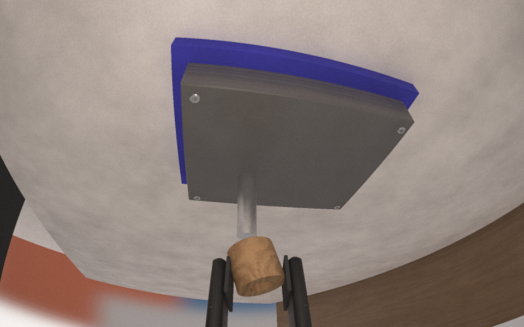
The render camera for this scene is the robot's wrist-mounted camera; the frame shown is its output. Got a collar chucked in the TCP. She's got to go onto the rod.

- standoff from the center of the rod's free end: 6 mm
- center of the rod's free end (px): (246, 236)
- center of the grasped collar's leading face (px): (249, 248)
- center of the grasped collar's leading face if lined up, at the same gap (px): (246, 248)

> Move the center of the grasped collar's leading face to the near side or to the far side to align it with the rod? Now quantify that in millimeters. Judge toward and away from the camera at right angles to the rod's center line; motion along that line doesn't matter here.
0 mm
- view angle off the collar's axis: 62.0 degrees
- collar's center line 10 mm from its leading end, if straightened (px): (250, 270)
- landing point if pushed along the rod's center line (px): (249, 236)
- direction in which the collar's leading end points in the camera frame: [-0.28, -0.66, 0.70]
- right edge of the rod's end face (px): (257, 236)

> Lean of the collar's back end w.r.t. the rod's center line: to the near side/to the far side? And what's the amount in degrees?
11.2 degrees to the near side

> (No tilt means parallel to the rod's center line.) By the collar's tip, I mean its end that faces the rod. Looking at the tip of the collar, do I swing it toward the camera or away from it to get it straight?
Toward

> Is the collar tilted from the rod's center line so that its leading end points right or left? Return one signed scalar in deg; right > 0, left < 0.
-14.8

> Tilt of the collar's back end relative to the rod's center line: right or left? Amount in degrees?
14.8 degrees right
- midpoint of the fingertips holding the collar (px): (257, 268)
